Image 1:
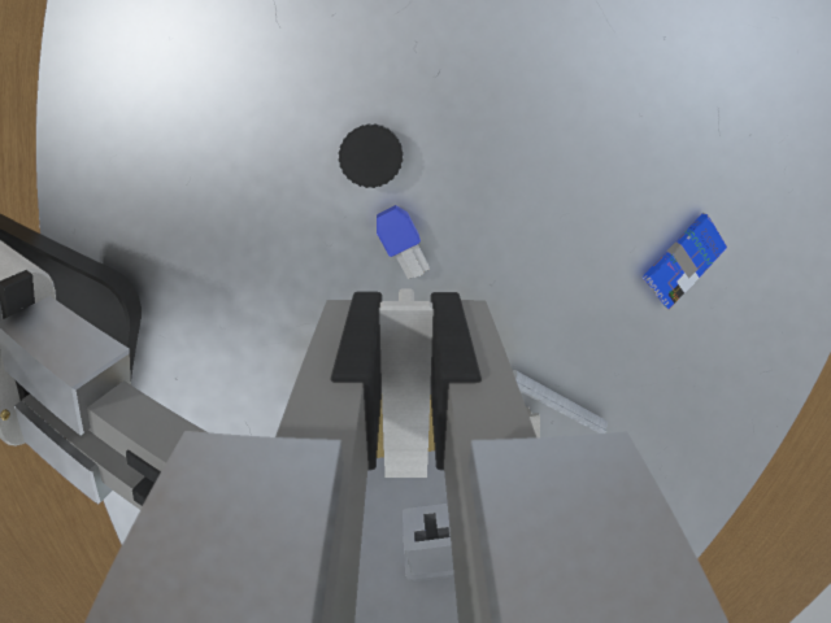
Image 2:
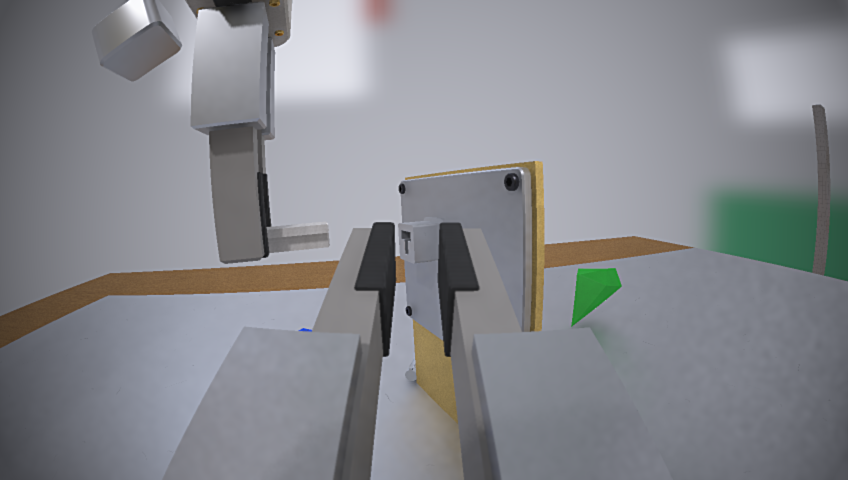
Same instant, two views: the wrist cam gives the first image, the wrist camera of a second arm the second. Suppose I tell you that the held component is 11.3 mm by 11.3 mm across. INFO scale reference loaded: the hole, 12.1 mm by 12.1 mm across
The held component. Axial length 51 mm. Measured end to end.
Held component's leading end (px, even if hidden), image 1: (406, 465)
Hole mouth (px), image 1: (430, 526)
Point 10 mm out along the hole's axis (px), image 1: (427, 508)
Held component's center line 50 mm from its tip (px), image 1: (406, 300)
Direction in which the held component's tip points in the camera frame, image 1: [-0.01, 0.91, 0.42]
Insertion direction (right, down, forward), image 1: [0.13, 0.89, 0.43]
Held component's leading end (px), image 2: (328, 234)
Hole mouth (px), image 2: (406, 242)
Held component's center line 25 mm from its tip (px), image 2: (276, 239)
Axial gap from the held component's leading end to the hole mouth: 40 mm
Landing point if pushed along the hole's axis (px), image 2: (407, 226)
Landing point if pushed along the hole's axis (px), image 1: (422, 546)
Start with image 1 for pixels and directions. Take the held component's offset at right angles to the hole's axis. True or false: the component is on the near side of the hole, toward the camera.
True
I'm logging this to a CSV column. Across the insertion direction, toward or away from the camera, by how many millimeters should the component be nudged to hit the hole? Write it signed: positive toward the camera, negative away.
-8
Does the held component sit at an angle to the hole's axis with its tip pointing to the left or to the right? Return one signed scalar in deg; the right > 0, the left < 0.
-8
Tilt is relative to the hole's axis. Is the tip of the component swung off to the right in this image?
No.
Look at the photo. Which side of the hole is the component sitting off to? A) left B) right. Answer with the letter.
A
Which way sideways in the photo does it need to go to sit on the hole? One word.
right
